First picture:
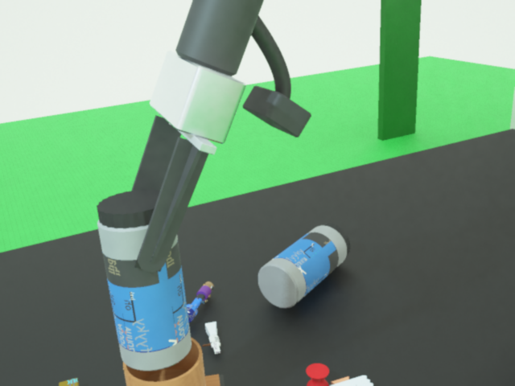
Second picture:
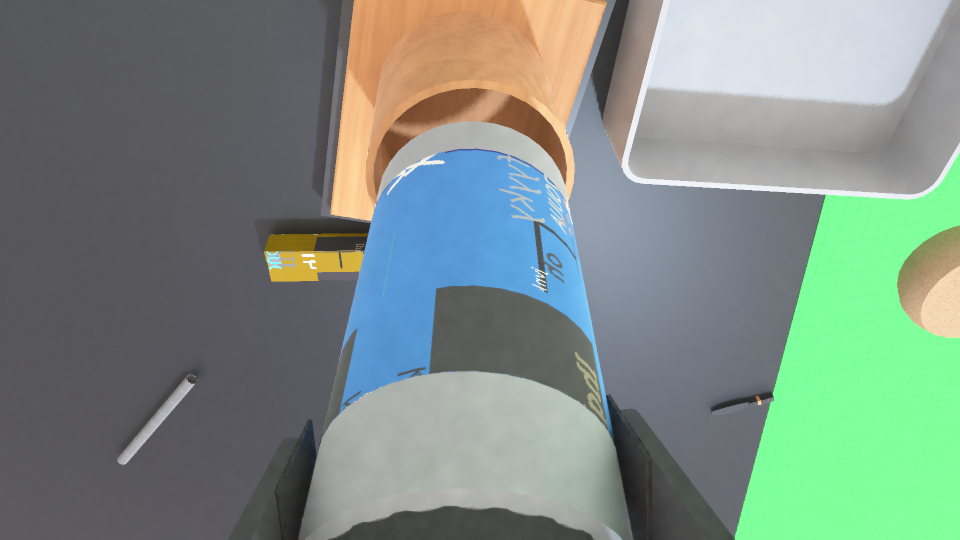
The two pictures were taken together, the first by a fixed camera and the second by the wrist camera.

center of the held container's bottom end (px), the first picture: (156, 350)
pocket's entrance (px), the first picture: (162, 357)
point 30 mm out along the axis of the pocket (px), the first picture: (158, 329)
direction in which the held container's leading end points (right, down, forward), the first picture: [0.08, 0.94, 0.32]
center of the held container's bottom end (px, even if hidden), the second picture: (472, 204)
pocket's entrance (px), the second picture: (470, 180)
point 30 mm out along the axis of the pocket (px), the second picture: (475, 230)
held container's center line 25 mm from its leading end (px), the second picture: (471, 249)
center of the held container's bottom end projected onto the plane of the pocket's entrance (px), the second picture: (471, 191)
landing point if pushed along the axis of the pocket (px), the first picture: (158, 358)
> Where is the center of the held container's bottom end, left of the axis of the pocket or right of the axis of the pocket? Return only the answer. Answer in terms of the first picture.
left
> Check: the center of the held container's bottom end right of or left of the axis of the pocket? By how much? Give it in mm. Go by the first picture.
4.3 mm left
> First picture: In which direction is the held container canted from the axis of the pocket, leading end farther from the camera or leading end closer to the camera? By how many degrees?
3 deg closer
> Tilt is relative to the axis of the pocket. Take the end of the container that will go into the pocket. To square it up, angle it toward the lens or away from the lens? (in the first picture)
Away from the lens
